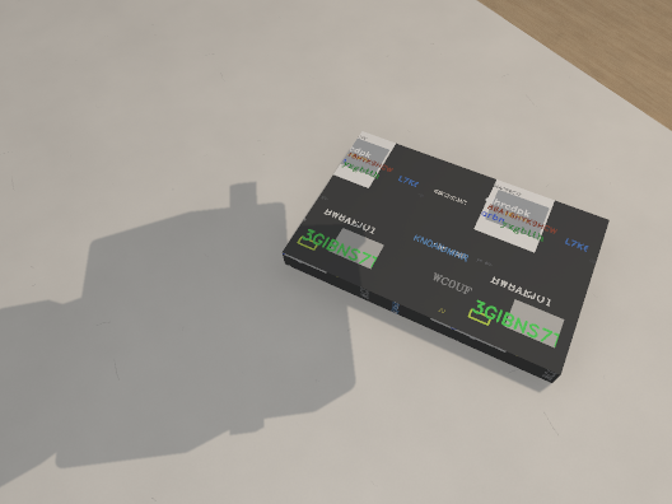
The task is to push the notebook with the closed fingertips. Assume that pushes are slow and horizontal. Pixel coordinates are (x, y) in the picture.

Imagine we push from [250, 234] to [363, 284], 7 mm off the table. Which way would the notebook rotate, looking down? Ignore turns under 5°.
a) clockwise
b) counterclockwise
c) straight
b
